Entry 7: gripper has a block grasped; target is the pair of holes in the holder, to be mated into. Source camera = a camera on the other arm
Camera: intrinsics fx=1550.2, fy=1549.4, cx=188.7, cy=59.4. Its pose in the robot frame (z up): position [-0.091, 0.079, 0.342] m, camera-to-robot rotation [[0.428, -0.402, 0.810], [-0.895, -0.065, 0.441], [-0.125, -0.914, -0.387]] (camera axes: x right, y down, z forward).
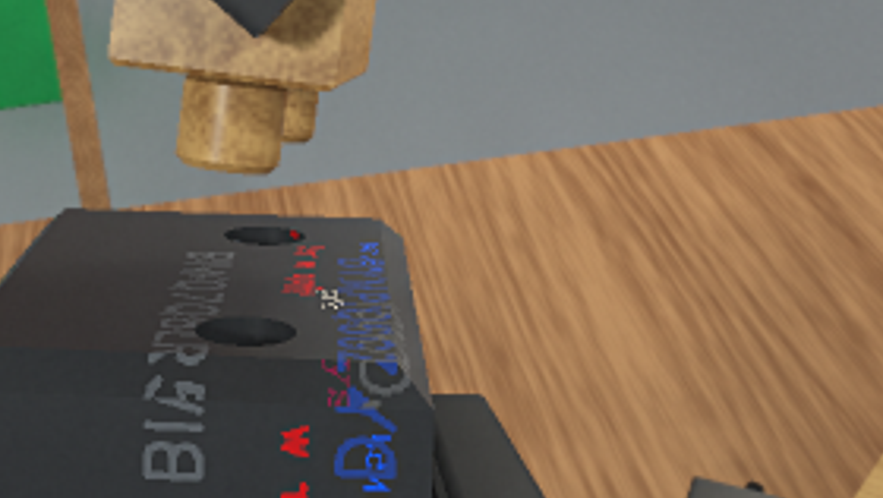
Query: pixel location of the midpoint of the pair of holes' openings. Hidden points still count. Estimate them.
[256, 277]
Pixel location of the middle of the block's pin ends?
[252, 151]
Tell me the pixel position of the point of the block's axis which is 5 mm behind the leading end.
[260, 85]
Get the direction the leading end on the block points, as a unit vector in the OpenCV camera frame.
[-0.12, 0.99, 0.03]
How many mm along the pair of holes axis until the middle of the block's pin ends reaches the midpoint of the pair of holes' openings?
12.0 mm
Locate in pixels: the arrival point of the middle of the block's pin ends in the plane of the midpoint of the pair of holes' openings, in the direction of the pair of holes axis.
[249, 307]
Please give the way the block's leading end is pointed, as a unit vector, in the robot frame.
[-0.42, 0.06, -0.90]
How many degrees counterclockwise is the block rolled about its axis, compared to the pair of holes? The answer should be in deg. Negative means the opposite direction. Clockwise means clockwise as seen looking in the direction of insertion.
-4
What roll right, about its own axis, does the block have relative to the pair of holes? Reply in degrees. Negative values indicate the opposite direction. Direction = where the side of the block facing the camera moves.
-4
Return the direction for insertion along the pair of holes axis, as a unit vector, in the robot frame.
[-0.31, 0.00, -0.95]
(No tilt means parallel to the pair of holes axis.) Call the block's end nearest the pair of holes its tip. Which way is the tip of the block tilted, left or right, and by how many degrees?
Left, 6 degrees
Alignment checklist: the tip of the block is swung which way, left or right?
left
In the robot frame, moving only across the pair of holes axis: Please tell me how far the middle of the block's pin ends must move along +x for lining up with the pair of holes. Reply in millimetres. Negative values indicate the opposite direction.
7.9
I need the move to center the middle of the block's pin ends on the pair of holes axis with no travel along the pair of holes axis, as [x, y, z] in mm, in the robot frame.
[7.9, 3.1, -2.6]
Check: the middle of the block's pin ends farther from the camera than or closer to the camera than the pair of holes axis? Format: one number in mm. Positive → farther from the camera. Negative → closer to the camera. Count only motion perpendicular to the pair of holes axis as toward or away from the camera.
-8.9
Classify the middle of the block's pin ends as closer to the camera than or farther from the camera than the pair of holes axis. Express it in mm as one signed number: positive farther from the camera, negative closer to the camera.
-8.9
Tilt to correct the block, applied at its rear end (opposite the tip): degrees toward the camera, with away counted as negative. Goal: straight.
5°
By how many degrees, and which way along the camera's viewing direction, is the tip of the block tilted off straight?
5° toward the camera
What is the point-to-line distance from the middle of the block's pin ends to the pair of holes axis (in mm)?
8.9 mm
